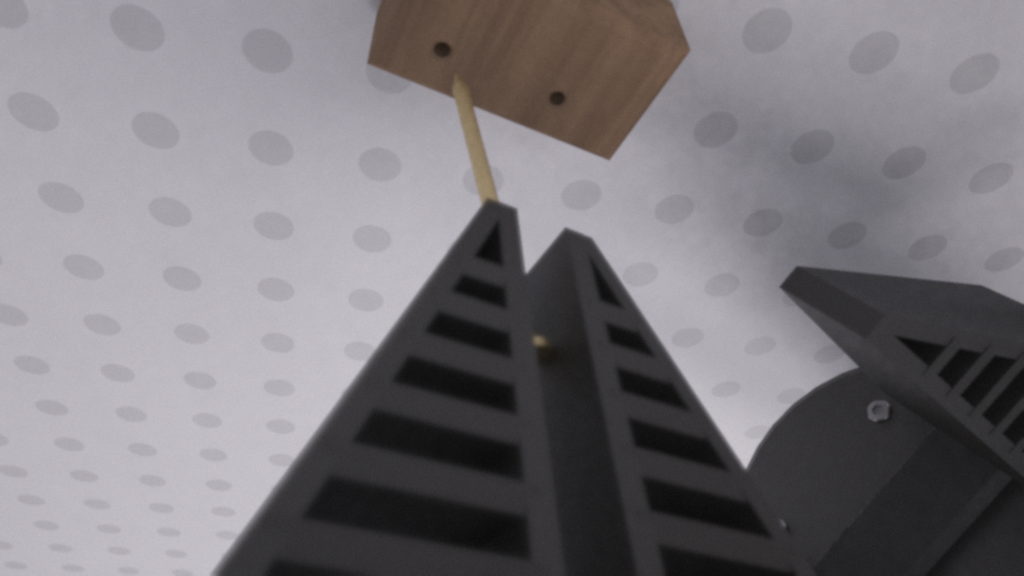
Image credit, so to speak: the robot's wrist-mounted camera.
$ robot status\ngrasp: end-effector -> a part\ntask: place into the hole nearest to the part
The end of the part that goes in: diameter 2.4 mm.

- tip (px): (456, 74)
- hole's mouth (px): (442, 51)
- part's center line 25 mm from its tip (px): (487, 191)
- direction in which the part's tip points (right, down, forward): [-0.21, -0.80, 0.56]
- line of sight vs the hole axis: 30°
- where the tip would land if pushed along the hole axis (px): (457, 45)
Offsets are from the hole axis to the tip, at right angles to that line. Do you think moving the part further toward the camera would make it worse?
Yes
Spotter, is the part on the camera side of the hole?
Yes
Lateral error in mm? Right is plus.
2 mm
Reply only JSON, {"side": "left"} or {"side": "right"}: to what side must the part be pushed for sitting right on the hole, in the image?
{"side": "left"}
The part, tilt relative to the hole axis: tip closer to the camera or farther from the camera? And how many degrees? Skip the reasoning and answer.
closer, 5°
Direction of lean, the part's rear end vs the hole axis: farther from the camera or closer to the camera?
farther
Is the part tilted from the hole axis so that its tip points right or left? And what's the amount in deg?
left, 11°
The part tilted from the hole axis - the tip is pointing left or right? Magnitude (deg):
left, 11°
